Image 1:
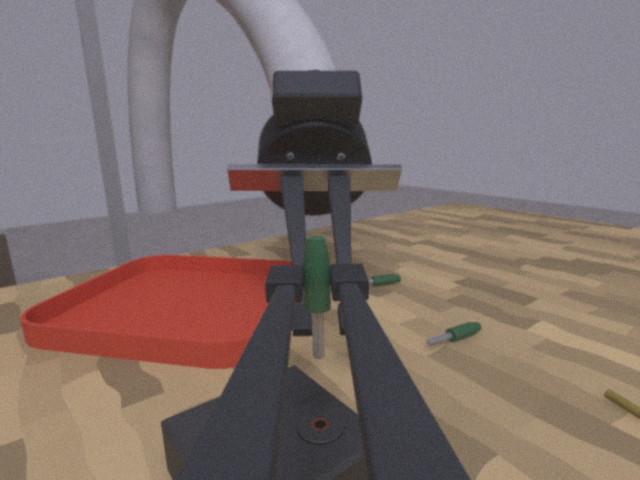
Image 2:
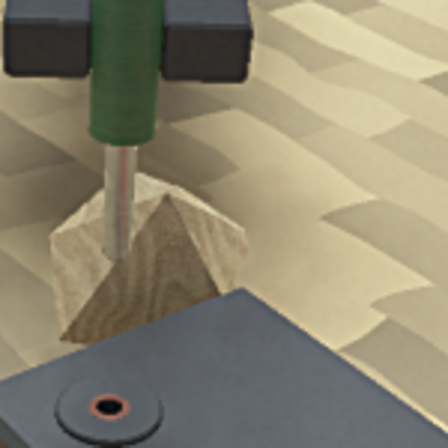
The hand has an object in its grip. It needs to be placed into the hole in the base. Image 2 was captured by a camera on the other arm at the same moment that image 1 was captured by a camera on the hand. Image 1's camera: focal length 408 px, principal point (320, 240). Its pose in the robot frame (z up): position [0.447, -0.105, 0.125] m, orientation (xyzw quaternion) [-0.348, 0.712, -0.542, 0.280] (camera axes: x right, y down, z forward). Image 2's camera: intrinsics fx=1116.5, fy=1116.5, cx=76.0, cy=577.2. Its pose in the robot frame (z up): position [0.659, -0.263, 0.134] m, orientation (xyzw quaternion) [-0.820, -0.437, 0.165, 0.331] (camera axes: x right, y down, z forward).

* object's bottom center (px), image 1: (318, 356)
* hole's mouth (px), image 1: (320, 424)
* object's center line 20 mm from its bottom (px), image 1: (317, 302)
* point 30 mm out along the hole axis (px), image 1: (318, 348)
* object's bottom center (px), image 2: (116, 256)
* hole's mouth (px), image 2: (109, 407)
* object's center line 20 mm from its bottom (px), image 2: (122, 116)
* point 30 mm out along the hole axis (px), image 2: (117, 234)
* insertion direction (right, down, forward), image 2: [-0.02, 0.69, 0.73]
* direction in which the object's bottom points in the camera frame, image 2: [-0.02, 0.69, 0.73]
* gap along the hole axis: 26.7 mm
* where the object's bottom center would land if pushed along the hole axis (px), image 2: (108, 407)
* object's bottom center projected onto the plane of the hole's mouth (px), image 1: (320, 424)

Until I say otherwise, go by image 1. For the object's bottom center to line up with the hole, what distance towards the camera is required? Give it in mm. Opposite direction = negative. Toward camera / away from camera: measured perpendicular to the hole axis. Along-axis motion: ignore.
0.1
